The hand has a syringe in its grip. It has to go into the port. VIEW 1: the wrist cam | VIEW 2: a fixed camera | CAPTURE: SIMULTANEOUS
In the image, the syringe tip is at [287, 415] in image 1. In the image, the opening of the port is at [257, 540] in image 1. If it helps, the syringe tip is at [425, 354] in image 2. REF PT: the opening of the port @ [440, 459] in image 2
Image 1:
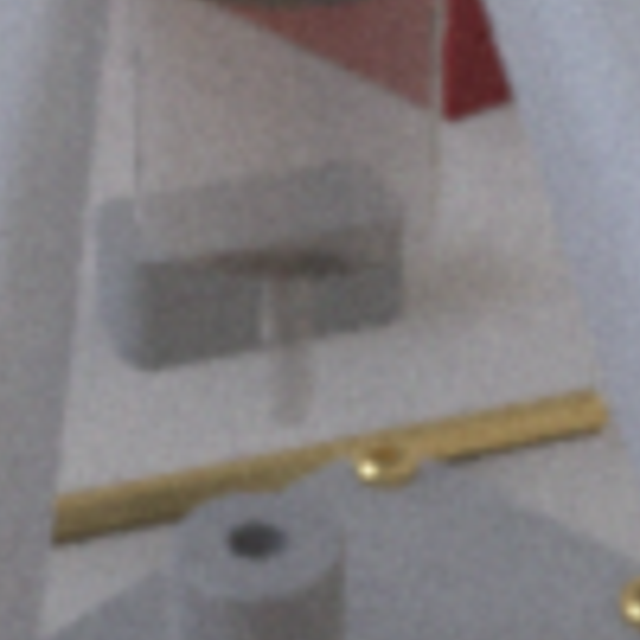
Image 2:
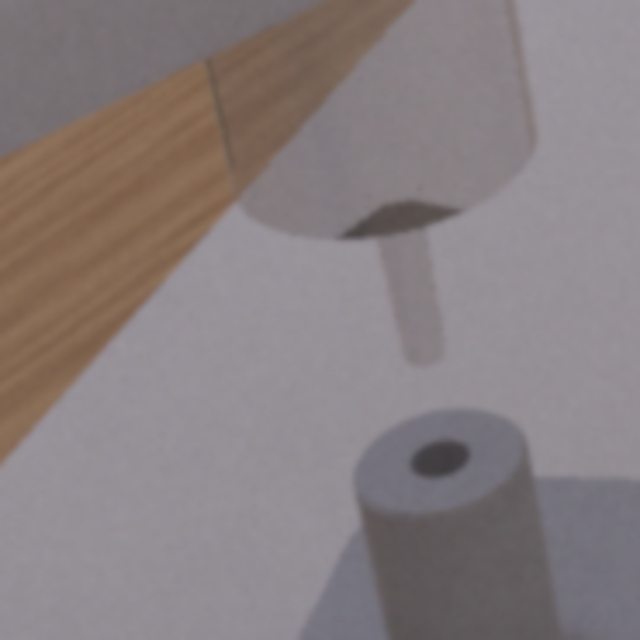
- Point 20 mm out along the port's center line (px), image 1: [254, 312]
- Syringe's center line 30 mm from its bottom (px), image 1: [285, 50]
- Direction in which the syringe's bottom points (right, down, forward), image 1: [0.01, 0.95, 0.32]
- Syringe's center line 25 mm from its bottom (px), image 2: [368, 68]
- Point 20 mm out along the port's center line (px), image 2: [397, 244]
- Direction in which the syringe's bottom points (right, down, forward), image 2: [0.08, 0.89, 0.44]
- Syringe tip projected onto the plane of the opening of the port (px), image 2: [449, 475]
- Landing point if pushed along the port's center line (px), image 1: [288, 543]
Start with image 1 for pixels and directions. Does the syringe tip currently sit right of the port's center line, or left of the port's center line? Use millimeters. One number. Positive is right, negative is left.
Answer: 2
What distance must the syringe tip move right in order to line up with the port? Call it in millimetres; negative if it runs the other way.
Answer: -2
